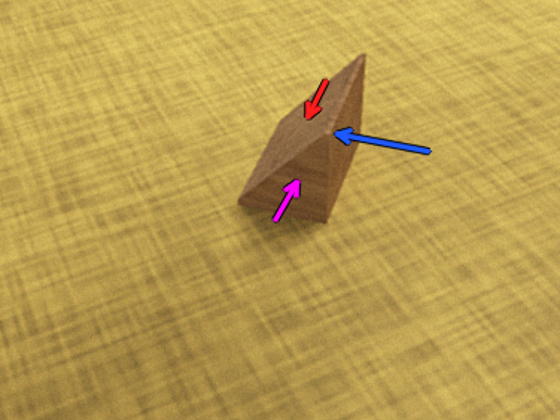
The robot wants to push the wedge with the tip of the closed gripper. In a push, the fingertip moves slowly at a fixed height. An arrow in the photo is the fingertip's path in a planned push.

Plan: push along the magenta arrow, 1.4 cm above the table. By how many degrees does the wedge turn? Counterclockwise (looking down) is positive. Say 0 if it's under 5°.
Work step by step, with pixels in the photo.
The push goes from (275, 219) to (297, 182).
In the photo, it goes mostly up.
The center of mass is at (314, 144). Projected to the push's height, it's at (314, 149).
The push's line passes through the center of mass.
Pushing up, through the center of mass, slides it with almost no turn.
Answer: 0
